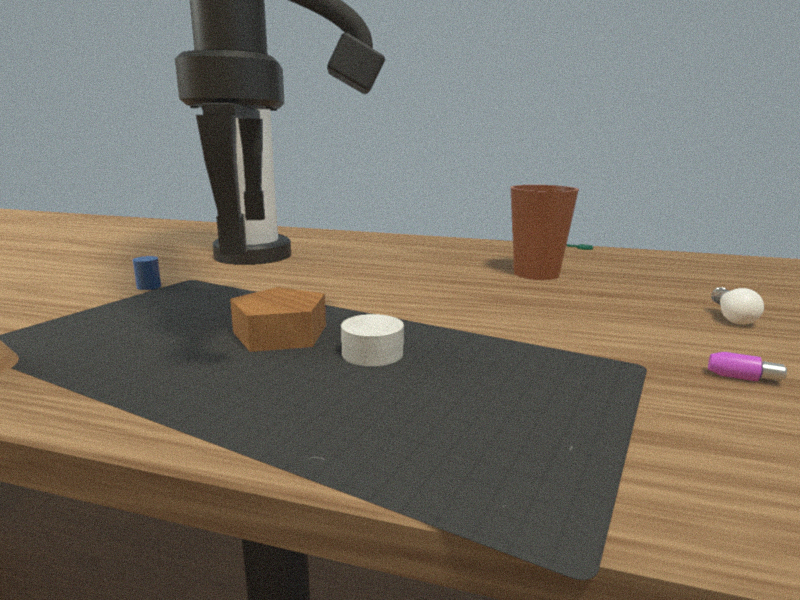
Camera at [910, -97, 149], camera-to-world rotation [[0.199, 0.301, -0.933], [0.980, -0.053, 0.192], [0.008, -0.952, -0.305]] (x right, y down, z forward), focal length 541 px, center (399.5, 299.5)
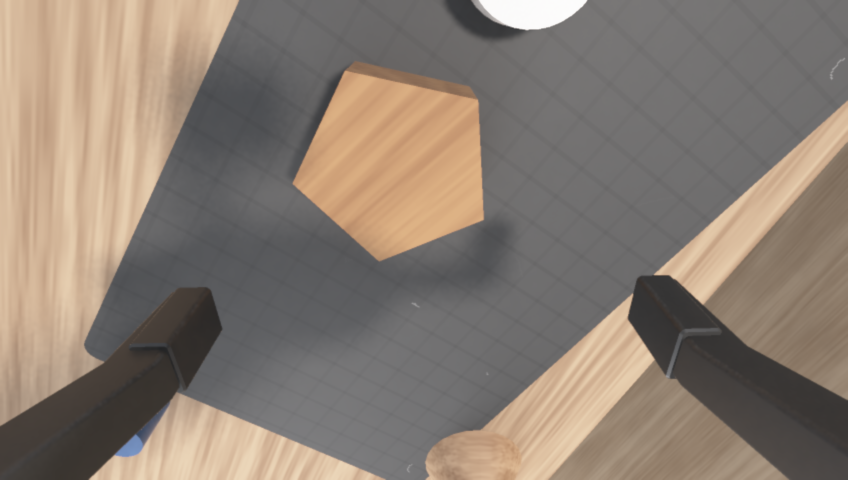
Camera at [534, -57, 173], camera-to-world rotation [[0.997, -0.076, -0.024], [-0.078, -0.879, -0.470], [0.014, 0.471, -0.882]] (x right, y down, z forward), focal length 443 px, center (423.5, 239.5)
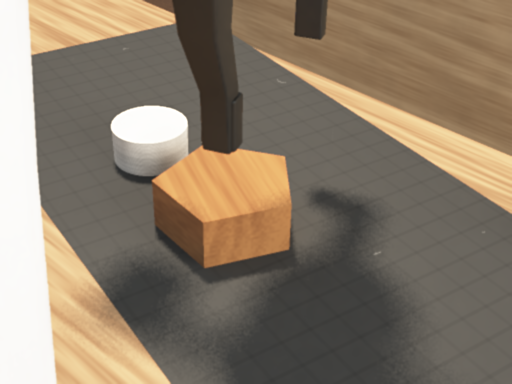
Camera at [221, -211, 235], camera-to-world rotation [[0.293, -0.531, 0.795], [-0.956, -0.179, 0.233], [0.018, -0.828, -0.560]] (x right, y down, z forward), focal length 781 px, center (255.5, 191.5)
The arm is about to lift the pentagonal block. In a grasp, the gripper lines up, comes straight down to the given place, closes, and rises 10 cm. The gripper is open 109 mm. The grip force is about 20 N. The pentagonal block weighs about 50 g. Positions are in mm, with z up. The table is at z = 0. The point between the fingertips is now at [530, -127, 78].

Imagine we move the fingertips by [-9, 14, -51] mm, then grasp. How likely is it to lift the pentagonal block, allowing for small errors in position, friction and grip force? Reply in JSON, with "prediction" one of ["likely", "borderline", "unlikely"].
{"prediction": "borderline"}

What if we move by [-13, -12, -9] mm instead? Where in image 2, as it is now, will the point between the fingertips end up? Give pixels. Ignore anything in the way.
[383, 320]

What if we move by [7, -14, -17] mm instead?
[450, 305]
